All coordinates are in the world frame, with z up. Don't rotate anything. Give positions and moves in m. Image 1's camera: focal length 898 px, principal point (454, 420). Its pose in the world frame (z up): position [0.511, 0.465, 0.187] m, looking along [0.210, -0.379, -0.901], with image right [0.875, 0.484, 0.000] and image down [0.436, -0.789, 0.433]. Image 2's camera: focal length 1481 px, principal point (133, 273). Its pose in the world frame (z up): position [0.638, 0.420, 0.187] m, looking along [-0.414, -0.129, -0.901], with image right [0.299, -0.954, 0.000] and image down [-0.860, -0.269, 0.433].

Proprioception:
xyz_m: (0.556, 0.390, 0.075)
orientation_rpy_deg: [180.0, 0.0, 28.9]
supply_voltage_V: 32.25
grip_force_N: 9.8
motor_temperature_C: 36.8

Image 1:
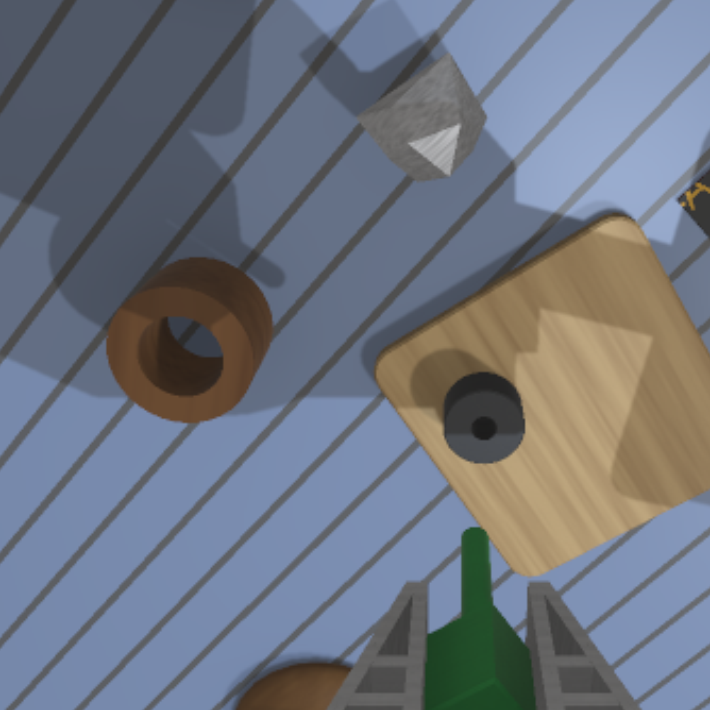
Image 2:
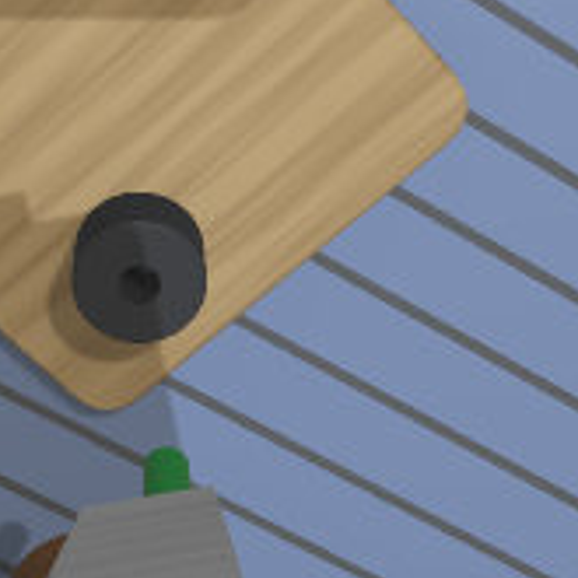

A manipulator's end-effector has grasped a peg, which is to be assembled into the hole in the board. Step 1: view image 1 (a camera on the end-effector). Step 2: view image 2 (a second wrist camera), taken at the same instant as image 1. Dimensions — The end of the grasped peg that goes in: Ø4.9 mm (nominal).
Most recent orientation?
[180.0, 0.0, 28.9]
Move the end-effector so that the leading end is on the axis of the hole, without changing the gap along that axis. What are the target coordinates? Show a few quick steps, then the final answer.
Now at (0.556, 0.390, 0.075)
Move by (0.001, 0.003, 0.000)
x: 0.556 + 0.001 = 0.557
y: 0.390 + 0.003 = 0.393
z: 0.075 + 0.000 = 0.075
Answer: (0.557, 0.393, 0.075)
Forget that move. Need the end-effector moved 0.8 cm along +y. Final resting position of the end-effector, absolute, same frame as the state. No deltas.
(0.556, 0.398, 0.075)
